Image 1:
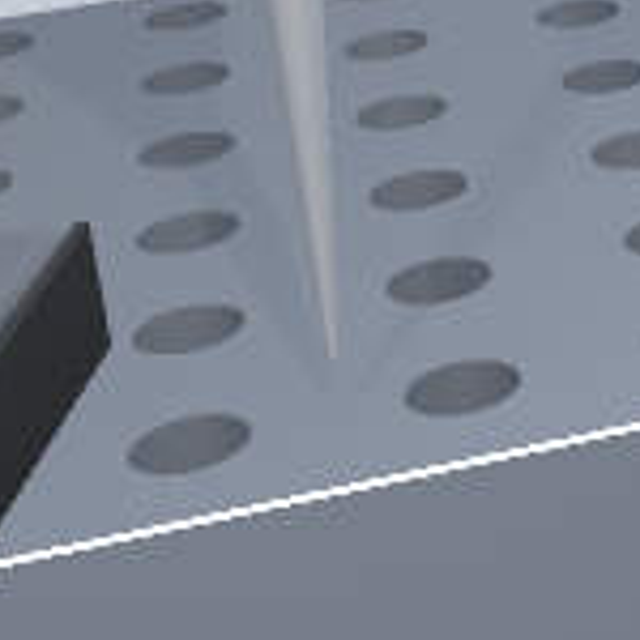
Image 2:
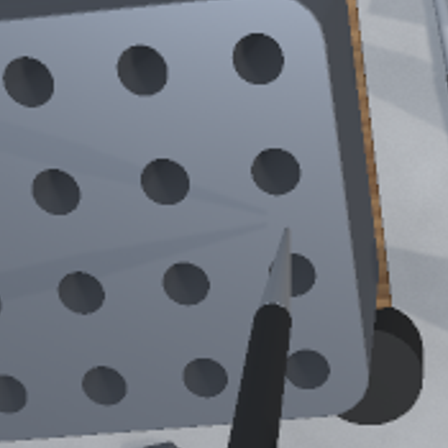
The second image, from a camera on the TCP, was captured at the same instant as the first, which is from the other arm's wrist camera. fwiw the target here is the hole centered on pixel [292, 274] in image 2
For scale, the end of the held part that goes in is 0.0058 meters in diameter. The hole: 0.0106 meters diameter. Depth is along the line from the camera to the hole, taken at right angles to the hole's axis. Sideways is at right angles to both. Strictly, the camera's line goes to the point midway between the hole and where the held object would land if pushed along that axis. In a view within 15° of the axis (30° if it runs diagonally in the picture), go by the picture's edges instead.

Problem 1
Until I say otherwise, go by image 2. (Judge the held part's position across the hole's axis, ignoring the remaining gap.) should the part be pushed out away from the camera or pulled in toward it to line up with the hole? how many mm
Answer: pushed out away from the camera, 12.8 mm

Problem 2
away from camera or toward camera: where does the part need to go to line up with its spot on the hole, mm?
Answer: away from camera, 12.8 mm

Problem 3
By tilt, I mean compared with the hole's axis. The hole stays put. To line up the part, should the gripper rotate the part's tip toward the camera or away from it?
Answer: Rotate the tip 3° toward the camera.

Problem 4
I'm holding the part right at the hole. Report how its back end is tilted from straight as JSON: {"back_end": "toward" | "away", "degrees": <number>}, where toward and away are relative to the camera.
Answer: {"back_end": "toward", "degrees": 3}

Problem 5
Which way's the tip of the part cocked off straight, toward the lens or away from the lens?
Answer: Away

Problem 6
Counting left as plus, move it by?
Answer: -4.0 mm

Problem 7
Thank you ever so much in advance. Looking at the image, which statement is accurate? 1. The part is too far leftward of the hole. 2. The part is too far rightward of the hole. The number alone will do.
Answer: 1

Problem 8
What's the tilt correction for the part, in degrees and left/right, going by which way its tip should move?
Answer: 3° right

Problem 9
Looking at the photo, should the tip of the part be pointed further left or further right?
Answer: It should be pointed further right.

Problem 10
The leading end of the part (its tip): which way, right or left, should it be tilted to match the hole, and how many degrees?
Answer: Right, 3°
